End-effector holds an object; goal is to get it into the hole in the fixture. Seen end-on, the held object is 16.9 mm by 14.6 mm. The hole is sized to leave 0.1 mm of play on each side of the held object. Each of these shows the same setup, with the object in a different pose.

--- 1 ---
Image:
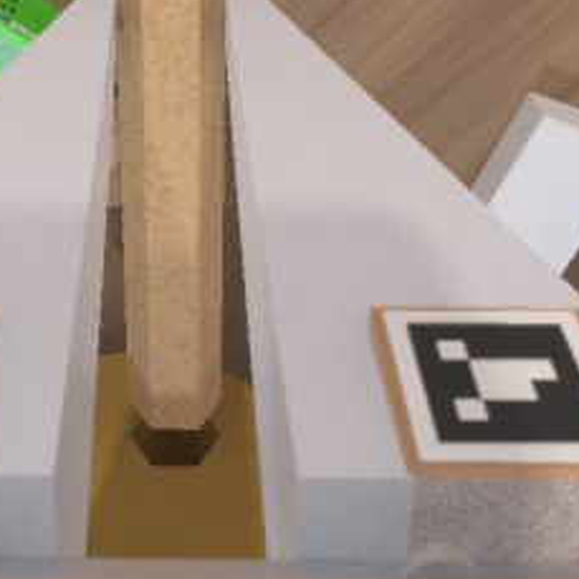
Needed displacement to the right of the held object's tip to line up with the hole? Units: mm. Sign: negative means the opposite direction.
0.0
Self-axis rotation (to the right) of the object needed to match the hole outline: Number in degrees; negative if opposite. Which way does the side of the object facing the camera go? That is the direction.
0
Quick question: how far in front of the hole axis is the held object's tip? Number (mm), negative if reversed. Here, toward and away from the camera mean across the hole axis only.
0.0
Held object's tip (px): (174, 398)

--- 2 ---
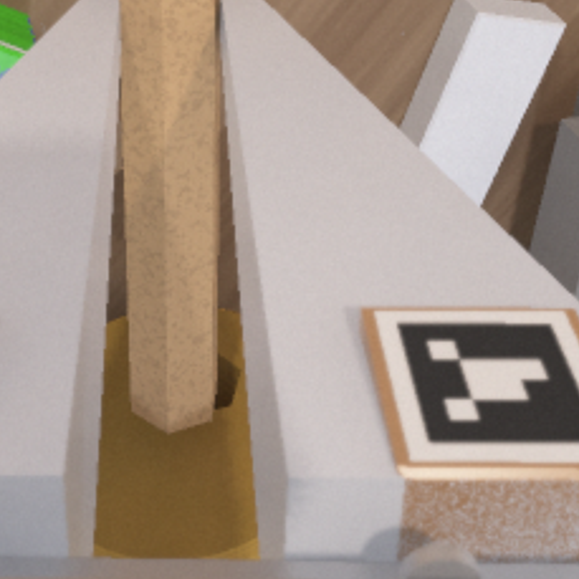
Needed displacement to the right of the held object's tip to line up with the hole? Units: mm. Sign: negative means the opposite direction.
5.0
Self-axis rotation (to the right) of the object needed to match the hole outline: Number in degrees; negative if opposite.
-8
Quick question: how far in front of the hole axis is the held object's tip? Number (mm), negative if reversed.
10.2
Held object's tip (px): (174, 398)

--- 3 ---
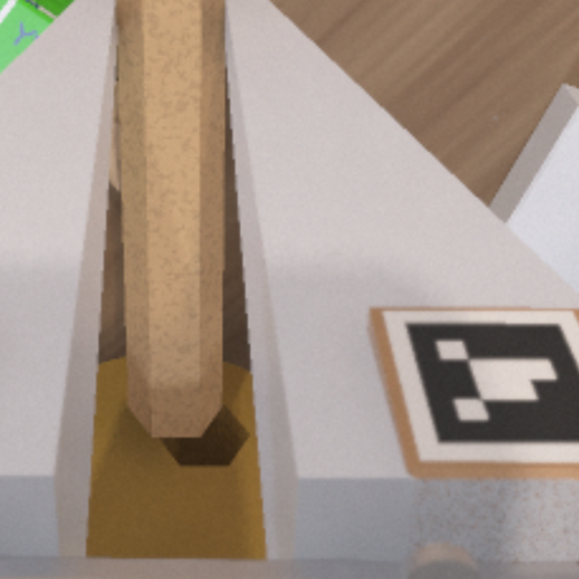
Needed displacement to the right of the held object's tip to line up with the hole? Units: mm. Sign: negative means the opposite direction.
5.0
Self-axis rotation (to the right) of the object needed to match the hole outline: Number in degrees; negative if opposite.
-1
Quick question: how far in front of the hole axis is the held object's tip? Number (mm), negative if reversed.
-0.9
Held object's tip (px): (174, 406)

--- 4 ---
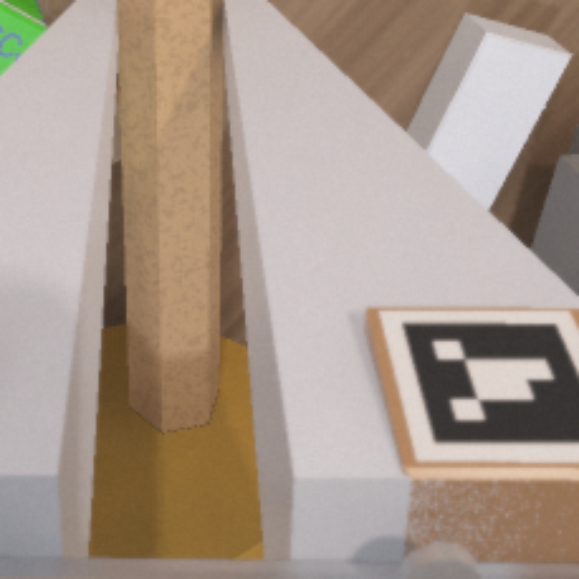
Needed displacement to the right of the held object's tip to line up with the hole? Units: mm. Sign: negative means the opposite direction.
0.0
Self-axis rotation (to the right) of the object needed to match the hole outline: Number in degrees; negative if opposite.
0
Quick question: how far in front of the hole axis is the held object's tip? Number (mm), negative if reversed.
0.1
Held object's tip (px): (174, 398)
